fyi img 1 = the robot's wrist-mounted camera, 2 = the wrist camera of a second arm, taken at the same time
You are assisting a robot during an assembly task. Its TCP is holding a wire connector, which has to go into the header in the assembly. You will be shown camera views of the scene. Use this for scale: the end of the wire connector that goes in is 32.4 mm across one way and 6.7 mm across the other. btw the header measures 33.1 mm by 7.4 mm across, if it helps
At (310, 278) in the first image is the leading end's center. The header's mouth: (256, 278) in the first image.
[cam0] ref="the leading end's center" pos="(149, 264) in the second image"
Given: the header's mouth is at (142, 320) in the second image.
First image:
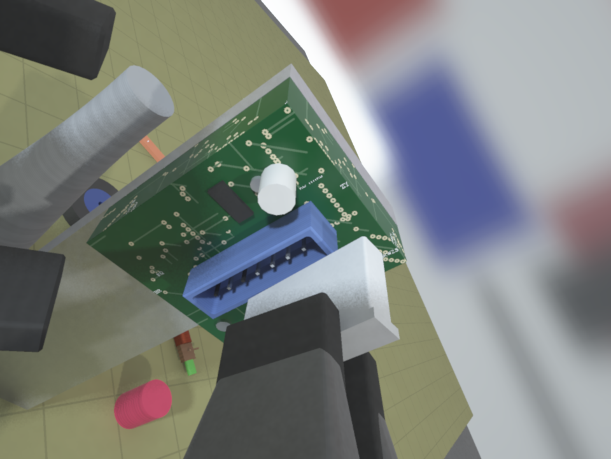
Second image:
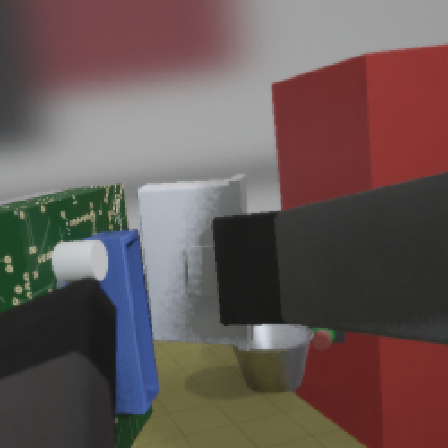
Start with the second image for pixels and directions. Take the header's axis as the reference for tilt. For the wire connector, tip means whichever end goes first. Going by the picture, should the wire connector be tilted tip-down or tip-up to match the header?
tip-down

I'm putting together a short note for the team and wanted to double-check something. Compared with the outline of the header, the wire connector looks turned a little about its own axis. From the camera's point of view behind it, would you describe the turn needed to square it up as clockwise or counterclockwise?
Clockwise

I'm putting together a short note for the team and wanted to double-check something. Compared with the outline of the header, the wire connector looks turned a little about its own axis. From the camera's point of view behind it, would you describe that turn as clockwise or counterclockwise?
Counterclockwise

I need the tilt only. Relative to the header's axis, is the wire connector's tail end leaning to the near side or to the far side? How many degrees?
0.4° to the far side

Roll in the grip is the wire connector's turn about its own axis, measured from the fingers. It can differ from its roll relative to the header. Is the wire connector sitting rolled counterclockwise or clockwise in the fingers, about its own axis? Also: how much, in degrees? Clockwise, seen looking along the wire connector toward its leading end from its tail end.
12.4° counterclockwise

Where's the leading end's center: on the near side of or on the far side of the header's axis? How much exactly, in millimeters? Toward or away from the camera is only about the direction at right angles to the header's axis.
2.9 mm to the far side
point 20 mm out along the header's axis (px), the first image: (245, 359)
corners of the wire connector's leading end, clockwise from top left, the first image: (247, 299), (364, 234), (383, 254), (267, 313)
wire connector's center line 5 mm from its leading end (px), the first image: (309, 296)
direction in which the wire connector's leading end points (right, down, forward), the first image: [0.06, -0.64, 0.76]
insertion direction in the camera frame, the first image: [0.01, -0.63, 0.78]
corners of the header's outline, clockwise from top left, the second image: (125, 244), (137, 237), (157, 388), (147, 404)
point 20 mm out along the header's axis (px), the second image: (242, 318)
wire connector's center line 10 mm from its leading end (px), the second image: (196, 263)
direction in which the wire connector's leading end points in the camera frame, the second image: [-0.93, 0.00, 0.35]
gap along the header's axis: 1.0 mm
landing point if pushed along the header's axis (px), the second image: (144, 264)
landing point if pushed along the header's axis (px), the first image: (310, 274)
